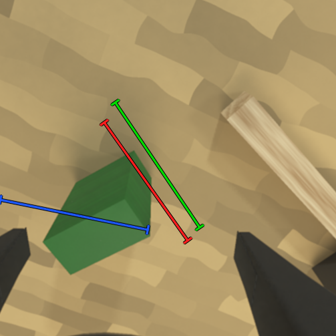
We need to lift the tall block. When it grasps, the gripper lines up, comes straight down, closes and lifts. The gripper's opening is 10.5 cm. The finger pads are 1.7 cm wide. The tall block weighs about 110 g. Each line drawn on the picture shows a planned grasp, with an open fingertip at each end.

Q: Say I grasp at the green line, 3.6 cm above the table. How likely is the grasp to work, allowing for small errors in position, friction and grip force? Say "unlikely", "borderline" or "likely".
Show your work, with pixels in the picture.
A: Open fingertips: (115, 102) and (199, 227)
Way in: clear.
Between the pads: nothing. They close 0.8 cm to the side of it.
Answer: unlikely
